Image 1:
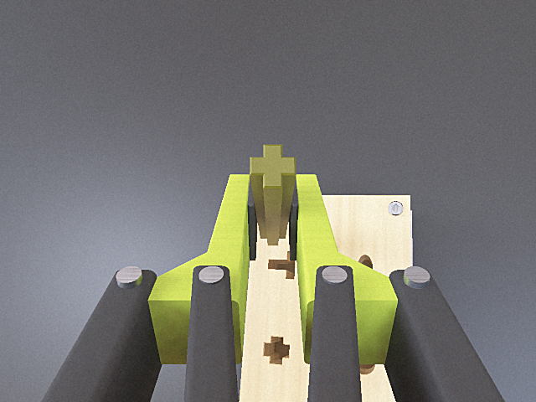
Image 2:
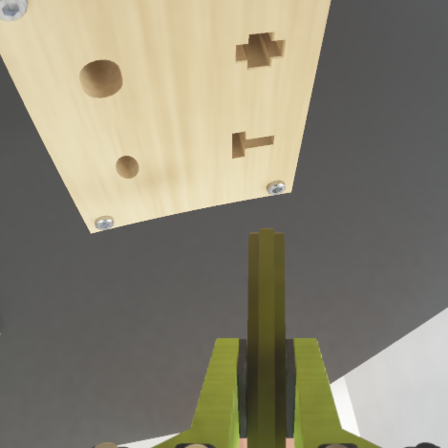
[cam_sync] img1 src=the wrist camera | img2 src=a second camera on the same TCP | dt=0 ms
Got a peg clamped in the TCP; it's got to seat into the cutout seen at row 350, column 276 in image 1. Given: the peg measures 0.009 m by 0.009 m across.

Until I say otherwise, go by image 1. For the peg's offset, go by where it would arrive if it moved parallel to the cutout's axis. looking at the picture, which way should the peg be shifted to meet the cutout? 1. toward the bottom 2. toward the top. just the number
1
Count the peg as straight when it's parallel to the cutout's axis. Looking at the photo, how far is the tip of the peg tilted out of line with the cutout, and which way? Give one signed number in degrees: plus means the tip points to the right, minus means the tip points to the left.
-14°
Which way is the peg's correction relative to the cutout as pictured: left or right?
Left
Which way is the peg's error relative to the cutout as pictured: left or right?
Right
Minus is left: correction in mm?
-4 mm
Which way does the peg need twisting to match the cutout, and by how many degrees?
Clockwise, 4°
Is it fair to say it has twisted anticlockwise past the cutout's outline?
Yes
